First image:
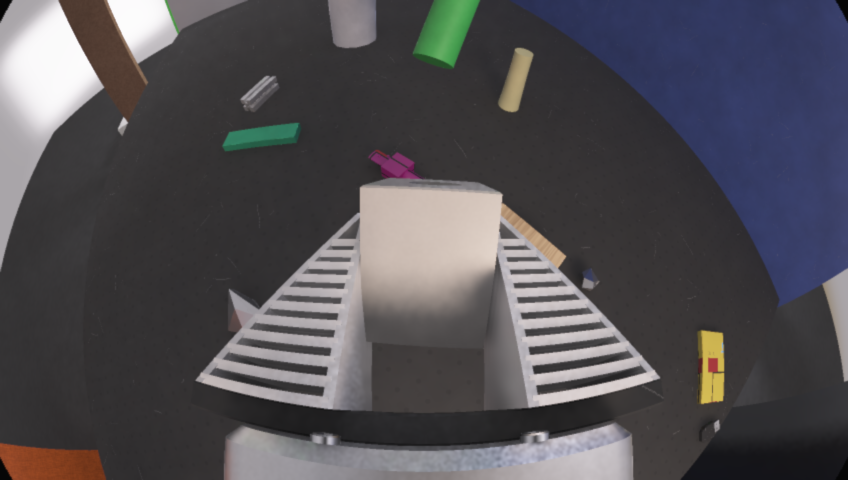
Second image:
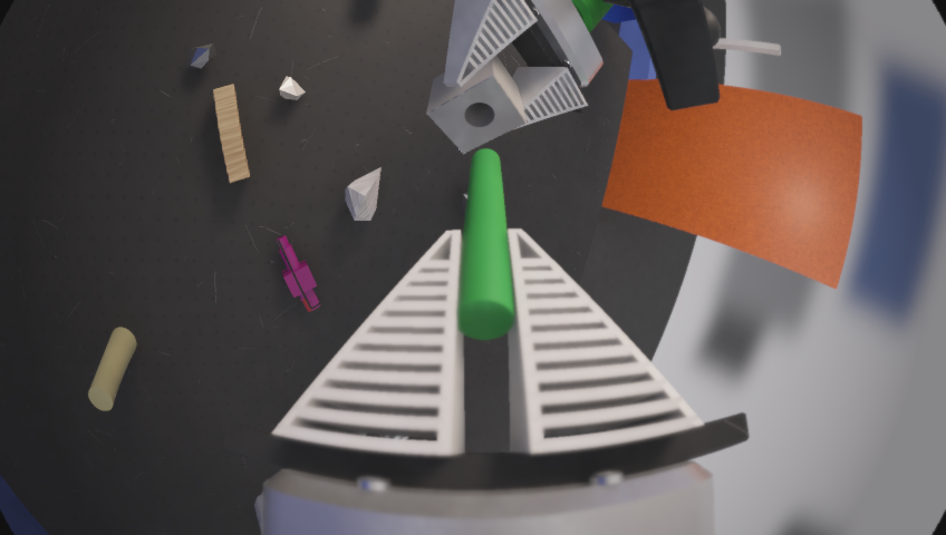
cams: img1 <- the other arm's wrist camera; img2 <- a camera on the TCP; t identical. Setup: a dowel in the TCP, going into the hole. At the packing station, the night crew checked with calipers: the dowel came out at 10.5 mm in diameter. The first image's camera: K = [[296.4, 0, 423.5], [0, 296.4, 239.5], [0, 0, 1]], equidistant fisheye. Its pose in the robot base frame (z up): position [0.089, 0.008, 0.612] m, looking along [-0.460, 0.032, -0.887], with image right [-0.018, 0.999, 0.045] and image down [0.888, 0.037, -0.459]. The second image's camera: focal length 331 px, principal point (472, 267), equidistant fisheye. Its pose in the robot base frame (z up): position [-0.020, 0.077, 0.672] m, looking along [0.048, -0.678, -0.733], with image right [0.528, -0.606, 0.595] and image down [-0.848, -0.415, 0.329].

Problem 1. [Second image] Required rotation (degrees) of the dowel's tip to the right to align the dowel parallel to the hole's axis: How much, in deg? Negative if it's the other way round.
-1

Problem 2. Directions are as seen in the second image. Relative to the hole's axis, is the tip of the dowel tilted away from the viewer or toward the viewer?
Away

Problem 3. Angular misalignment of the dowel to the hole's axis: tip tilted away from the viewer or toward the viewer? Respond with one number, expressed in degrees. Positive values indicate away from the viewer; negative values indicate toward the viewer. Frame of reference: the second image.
19

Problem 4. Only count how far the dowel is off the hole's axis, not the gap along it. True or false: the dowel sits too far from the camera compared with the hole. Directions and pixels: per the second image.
True

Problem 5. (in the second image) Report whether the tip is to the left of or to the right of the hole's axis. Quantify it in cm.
0.16 cm right

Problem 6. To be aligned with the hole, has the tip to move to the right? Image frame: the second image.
No
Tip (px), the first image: (432, 61)
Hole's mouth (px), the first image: (435, 183)
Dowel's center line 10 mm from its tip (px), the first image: (446, 26)
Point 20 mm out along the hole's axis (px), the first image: (439, 103)
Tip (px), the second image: (485, 162)
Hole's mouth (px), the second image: (479, 115)
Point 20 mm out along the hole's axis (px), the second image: (480, 141)
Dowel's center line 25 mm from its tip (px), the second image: (485, 191)
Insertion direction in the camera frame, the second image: [0.00, -0.85, 0.53]
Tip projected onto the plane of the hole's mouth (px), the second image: (483, 117)
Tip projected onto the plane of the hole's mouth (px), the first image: (427, 183)
